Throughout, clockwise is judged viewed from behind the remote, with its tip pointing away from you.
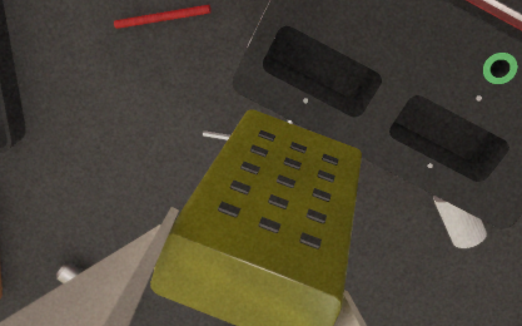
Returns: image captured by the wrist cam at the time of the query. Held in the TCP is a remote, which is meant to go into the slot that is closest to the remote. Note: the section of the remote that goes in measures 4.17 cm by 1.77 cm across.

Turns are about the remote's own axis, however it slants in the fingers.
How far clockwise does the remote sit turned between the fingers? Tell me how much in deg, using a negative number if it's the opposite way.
-9
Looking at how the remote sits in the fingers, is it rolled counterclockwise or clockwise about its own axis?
Counterclockwise
